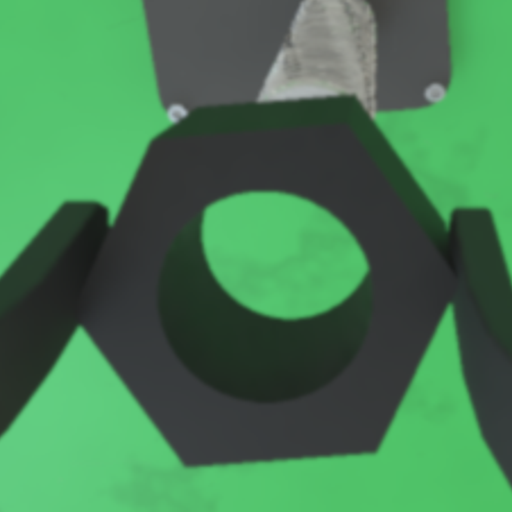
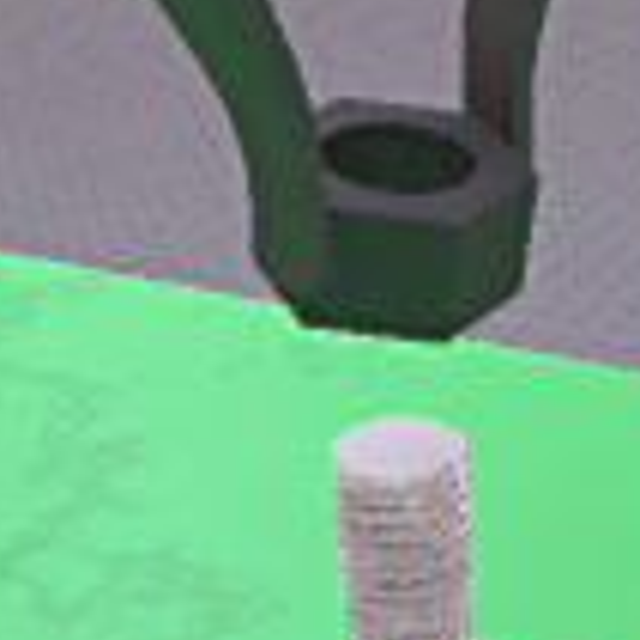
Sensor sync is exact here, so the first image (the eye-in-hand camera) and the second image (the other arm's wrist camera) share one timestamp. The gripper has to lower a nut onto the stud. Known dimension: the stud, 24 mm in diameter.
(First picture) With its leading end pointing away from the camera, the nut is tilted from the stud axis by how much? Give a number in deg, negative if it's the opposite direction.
10
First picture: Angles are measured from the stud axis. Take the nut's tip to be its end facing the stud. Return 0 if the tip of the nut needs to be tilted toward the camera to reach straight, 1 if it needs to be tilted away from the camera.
0
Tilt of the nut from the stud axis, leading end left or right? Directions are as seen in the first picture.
Right
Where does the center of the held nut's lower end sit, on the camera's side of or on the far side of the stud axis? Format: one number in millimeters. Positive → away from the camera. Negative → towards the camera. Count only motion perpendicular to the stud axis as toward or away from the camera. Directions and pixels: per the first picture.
0
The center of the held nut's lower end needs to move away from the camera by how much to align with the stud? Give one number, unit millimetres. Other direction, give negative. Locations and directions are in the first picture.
0
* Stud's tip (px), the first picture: [309, 142]
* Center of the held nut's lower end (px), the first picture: [289, 233]
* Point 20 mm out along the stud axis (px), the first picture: [297, 195]
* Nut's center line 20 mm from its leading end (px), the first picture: [265, 296]
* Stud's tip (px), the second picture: [396, 446]
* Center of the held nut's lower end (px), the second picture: [385, 275]
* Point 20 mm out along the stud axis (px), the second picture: [389, 338]
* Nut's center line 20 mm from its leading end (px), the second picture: [396, 159]
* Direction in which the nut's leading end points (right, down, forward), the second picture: [-0.09, 0.76, 0.64]
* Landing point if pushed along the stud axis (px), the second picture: [396, 446]
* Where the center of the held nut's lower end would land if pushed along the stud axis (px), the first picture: [309, 142]
